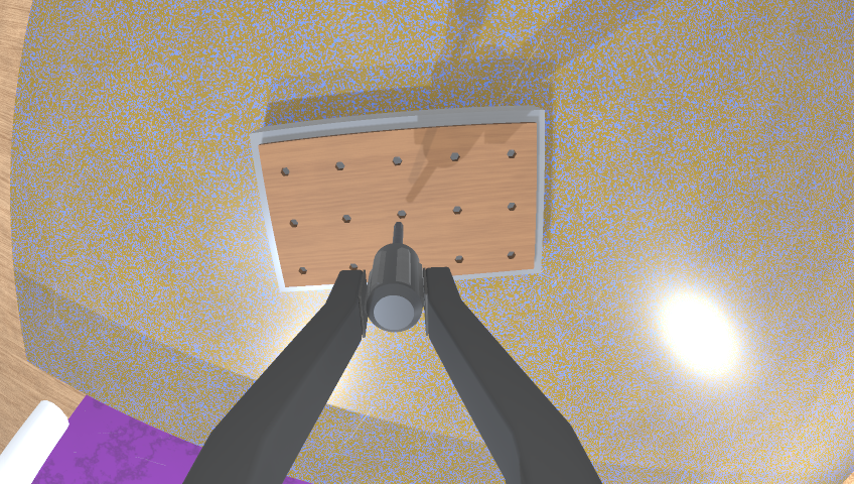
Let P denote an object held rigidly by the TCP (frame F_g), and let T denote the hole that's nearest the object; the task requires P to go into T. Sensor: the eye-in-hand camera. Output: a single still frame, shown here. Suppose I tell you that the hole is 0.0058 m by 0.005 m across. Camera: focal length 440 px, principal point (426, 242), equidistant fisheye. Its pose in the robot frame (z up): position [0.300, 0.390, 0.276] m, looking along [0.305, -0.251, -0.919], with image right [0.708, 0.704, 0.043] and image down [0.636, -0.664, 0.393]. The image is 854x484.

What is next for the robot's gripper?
Twist the object 2.5° anticlockwise, as seen from its tail end. Shift the object 1.5 mm to the right. Then slide it straight in.
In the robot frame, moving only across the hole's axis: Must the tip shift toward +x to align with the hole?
Yes
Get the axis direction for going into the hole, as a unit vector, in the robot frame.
[0.00, 0.00, -1.00]
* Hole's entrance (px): (401, 214)
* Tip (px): (398, 225)
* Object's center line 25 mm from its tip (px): (397, 242)
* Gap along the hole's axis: 18.7 mm
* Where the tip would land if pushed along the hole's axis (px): (399, 214)
